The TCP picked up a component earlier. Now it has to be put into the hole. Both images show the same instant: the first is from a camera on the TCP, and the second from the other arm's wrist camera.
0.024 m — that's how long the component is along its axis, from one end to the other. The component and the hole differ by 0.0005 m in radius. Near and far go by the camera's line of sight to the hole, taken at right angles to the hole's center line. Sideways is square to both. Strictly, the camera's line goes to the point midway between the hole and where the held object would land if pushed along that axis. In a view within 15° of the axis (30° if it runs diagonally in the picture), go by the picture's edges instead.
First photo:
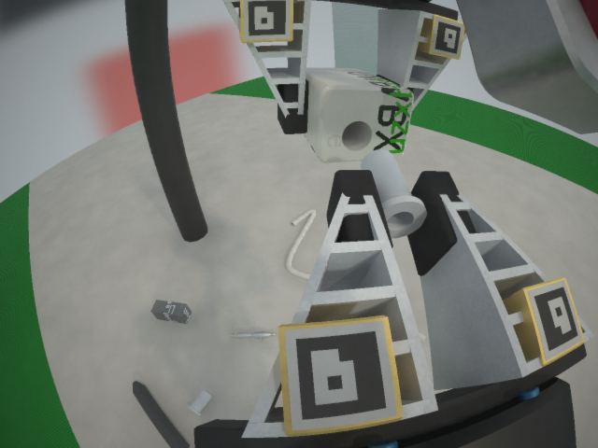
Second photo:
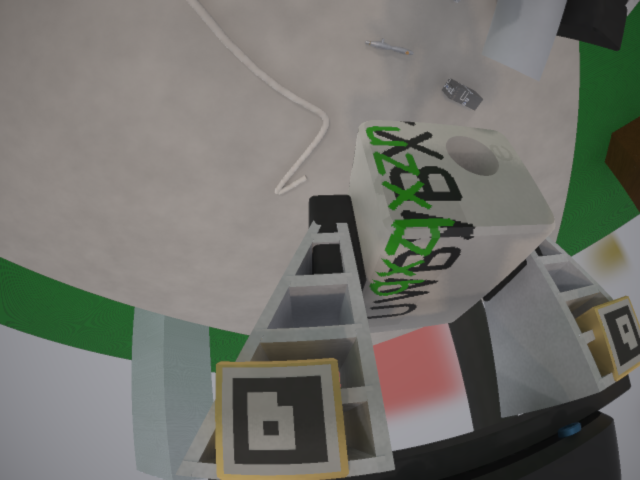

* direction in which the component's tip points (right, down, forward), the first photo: [-0.07, -0.77, 0.63]
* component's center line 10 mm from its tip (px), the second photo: [527, 17]
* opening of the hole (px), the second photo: [473, 154]
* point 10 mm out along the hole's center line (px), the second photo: [491, 115]
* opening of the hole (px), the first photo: [357, 136]
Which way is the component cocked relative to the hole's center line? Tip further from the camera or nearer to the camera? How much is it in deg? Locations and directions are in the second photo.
14° nearer
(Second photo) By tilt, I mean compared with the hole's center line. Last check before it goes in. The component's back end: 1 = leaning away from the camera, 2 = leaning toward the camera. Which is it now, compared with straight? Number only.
1
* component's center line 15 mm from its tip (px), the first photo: [391, 197]
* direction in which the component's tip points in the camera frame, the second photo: [-0.15, 0.71, 0.68]
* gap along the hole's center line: 20 mm
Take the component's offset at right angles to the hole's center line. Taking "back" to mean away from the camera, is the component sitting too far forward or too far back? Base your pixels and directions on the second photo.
too far back
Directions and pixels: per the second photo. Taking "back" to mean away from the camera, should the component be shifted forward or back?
forward
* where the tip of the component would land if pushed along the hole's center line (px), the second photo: [473, 150]
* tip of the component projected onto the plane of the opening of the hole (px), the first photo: [354, 140]
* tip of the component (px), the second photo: [510, 67]
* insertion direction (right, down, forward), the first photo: [-0.21, -0.61, 0.77]
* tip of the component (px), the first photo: [377, 163]
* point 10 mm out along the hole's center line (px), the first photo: [368, 146]
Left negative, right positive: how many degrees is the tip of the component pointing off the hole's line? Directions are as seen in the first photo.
14°
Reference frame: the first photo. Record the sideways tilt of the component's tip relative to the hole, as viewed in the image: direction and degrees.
Right, 14°
